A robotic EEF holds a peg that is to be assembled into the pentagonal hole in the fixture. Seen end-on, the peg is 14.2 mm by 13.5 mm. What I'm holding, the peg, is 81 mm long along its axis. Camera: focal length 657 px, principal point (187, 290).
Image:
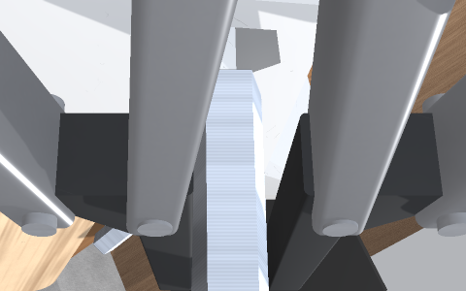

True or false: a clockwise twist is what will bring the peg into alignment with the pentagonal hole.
True
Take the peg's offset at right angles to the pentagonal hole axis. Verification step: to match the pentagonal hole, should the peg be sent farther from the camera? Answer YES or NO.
YES
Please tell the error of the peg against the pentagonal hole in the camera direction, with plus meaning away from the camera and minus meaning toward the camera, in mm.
-1.0 mm
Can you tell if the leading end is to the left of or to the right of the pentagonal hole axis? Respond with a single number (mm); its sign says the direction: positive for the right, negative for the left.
-3.6
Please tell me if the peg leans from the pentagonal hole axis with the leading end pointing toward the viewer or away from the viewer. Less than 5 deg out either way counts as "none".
none
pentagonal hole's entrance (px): (243, 52)
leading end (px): (226, 86)
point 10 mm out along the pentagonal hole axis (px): (245, 94)
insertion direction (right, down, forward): [0.00, -0.95, 0.30]
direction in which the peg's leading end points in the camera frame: [0.00, -0.95, 0.30]
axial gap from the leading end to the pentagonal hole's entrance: 8.8 mm
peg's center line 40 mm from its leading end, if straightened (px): (230, 277)
